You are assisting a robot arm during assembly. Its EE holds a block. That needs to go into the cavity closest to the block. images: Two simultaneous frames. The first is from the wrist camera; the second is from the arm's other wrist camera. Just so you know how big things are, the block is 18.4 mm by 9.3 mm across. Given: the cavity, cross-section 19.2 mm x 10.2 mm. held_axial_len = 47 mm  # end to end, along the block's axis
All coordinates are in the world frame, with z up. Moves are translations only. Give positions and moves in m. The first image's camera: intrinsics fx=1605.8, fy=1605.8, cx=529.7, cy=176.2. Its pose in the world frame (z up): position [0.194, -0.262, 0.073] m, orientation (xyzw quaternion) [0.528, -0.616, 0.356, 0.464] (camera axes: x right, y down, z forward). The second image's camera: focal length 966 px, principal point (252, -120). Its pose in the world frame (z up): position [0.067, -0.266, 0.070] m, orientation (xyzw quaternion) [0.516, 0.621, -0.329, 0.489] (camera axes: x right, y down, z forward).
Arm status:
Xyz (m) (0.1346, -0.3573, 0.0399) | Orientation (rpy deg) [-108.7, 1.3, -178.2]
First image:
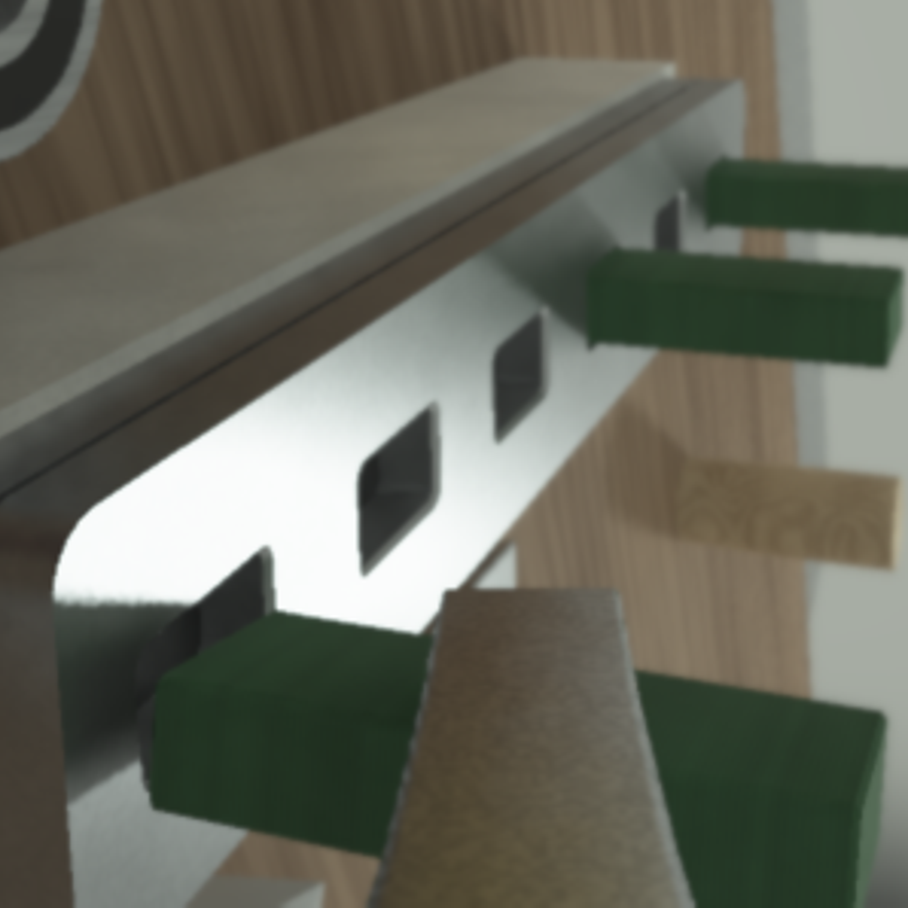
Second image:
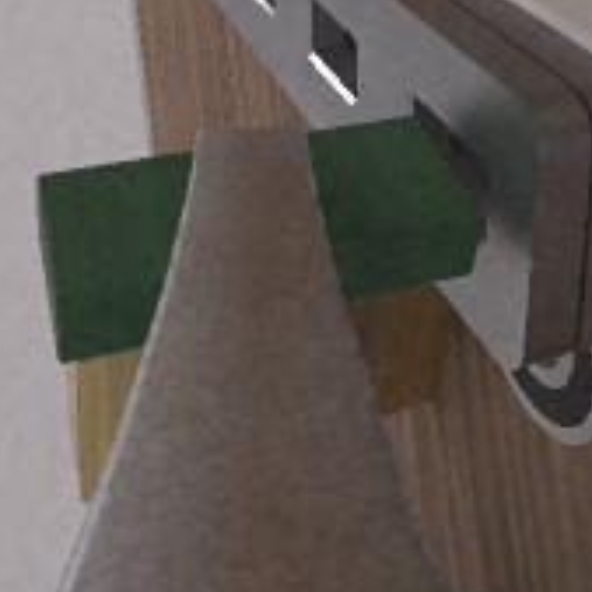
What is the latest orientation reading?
[-108.7, 1.3, -178.2]

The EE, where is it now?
(0.1346, -0.3573, 0.0399)

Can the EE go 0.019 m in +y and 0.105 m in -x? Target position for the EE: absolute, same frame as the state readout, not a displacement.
(0.0296, -0.3383, 0.0399)
